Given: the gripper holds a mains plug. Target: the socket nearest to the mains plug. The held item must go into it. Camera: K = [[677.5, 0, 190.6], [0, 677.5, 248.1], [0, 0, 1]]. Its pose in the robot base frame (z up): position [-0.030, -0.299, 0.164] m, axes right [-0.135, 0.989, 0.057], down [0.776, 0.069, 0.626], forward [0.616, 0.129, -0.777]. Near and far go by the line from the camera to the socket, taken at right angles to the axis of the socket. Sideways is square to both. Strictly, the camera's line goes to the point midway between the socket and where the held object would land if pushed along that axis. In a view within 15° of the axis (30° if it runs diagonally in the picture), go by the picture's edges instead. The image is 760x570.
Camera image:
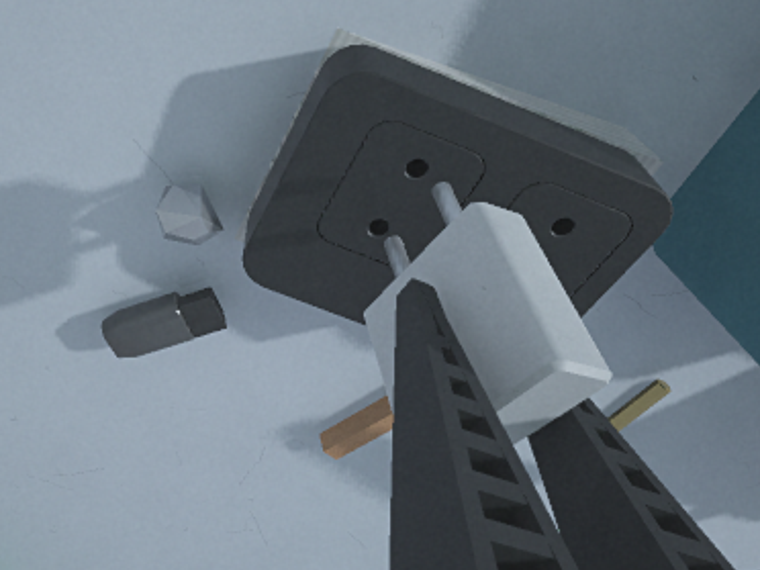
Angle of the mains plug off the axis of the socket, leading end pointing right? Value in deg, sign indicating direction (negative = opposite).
-6

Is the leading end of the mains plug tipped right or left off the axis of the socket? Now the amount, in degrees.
left, 6°

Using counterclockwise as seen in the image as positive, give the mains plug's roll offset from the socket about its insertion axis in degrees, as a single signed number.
-5

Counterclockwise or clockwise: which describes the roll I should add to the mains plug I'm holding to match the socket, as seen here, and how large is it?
Counterclockwise, 5°.

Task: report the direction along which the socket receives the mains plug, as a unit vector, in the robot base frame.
[0.04, 0.20, -0.98]

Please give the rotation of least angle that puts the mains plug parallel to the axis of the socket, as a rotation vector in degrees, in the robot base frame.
[13, -10, -2]

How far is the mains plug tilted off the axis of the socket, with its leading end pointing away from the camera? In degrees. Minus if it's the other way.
-15

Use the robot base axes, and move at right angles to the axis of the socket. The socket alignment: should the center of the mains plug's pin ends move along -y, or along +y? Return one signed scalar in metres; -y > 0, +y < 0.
0.0033

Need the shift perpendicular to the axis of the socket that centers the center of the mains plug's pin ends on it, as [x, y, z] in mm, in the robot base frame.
[0.8, -3.3, -0.7]
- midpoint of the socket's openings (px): (397,199)
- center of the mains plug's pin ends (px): (415,215)
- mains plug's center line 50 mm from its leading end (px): (489,394)
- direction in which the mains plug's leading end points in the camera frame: [-0.06, -0.73, 0.68]
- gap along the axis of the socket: 0.0073 m
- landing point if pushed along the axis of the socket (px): (411,199)
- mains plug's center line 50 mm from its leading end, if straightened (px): (450,358)
